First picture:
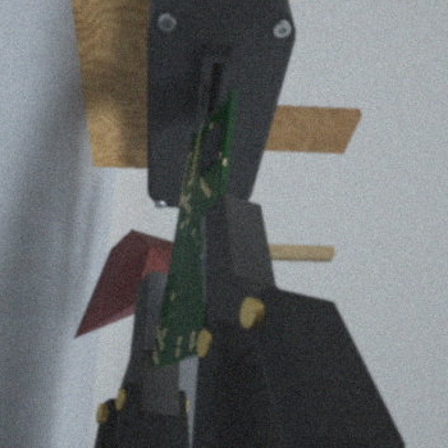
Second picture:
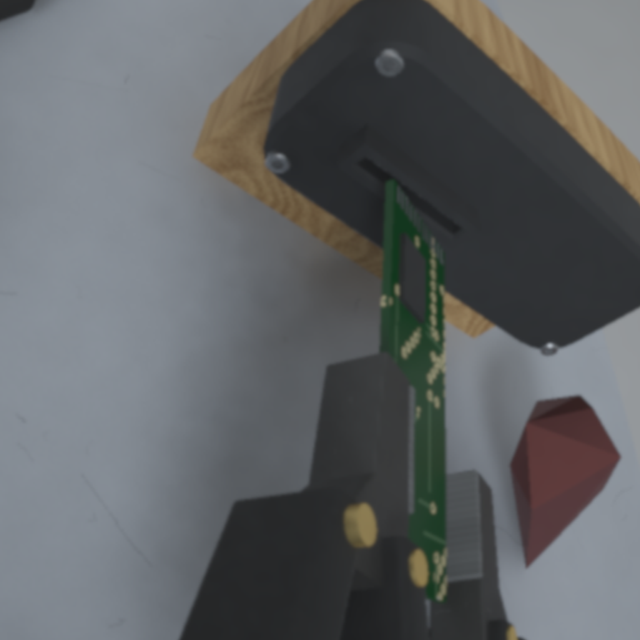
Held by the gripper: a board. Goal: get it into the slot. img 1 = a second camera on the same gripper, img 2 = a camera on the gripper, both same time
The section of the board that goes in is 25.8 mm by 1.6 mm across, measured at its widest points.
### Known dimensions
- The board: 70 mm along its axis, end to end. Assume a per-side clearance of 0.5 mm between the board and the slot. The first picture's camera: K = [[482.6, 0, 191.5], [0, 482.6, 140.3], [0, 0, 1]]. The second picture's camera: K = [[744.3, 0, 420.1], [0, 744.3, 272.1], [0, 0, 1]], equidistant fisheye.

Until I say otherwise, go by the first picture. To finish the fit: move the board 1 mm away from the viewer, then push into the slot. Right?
No. That move goes the wrong way. Swing the board's back end 9 deg to the right and 6 deg toward the viewer, pivoting on its tip. Roll it 23 deg anticlockwise, as seen from its back end. Shift the board 1 mm toward the viewer. Then slide it straight in.

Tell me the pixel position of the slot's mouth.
(213, 98)

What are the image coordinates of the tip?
(213, 111)

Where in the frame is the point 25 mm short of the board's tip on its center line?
(203, 183)

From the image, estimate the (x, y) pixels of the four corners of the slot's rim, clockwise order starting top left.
(213, 64), (222, 64), (212, 128), (205, 128)

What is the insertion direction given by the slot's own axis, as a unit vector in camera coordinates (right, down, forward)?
[-0.01, -0.75, 0.66]

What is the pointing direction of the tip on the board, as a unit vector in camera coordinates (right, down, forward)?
[0.14, -0.81, 0.57]

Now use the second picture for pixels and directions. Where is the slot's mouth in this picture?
(411, 200)

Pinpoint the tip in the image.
(417, 218)

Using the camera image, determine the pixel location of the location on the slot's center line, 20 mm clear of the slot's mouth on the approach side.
(411, 276)

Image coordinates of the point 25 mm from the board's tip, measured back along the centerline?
(415, 334)

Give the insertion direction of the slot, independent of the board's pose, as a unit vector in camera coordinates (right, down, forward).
[0.00, -0.74, 0.67]

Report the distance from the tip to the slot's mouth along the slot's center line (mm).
4

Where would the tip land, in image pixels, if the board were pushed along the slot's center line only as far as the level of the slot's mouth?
(417, 203)

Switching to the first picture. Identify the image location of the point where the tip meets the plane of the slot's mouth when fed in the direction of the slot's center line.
(213, 102)
